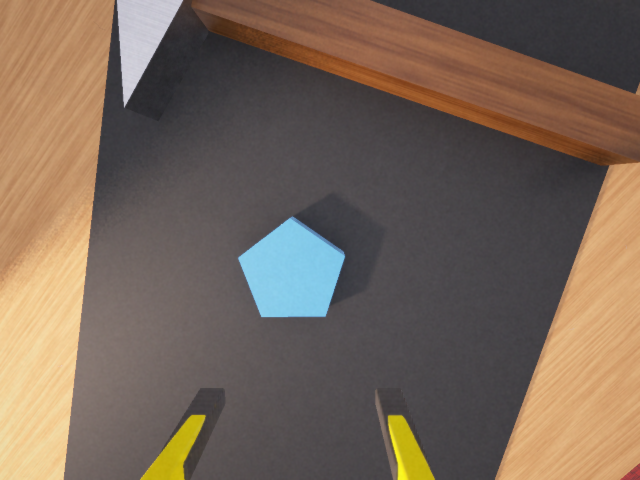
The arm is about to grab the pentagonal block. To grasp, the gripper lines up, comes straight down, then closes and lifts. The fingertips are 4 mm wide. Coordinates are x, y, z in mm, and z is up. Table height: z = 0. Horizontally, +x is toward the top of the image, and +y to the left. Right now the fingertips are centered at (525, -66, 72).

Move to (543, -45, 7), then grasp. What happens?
A finger hits the pentagonal block on the way in.
